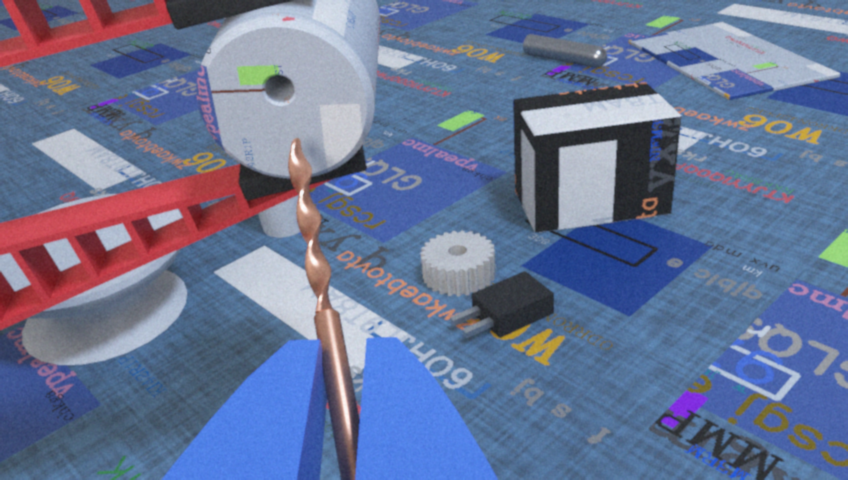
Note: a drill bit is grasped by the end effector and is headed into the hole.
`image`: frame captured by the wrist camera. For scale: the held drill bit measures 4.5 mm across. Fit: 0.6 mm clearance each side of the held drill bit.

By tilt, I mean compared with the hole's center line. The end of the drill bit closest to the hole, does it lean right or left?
It leans left.
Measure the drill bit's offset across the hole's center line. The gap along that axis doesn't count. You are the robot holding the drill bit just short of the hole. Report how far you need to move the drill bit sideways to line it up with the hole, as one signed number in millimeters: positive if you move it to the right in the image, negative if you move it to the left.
-5.8 mm
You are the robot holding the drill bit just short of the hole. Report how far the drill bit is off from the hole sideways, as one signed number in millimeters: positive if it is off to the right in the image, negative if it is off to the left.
+5.8 mm
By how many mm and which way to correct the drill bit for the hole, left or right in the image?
5.8 mm left
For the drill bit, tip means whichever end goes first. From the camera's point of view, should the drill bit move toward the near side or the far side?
Toward the near side.
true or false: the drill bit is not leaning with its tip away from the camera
true
